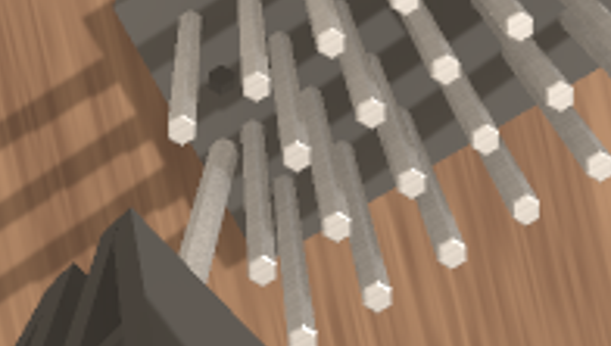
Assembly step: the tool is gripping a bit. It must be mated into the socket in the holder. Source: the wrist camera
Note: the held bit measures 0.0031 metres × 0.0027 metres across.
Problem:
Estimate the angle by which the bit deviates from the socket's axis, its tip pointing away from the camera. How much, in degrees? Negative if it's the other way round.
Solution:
-4
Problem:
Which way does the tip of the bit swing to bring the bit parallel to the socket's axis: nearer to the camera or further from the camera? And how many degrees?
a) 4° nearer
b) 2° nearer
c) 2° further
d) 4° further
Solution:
d
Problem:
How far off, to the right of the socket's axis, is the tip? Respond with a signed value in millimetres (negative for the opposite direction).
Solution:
0
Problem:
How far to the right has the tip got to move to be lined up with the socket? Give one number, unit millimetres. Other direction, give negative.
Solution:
0
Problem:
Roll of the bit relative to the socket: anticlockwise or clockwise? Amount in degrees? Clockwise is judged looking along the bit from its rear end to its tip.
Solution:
Can't tell exactly from this view: probably between 3° clockwise and 28° anticlockwise. I'd look again from closer, or from another side.
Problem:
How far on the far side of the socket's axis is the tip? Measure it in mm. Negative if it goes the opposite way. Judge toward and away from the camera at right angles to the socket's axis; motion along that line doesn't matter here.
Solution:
1
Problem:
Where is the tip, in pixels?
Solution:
x=224, y=150
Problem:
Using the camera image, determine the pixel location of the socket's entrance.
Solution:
x=221, y=80
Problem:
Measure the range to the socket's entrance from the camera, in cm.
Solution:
17.5 cm
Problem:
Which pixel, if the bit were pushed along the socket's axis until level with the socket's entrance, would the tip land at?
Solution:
x=223, y=84
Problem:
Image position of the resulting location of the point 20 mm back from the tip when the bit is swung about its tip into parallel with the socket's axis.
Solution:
x=225, y=229
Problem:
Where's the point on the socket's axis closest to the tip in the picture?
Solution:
x=221, y=145
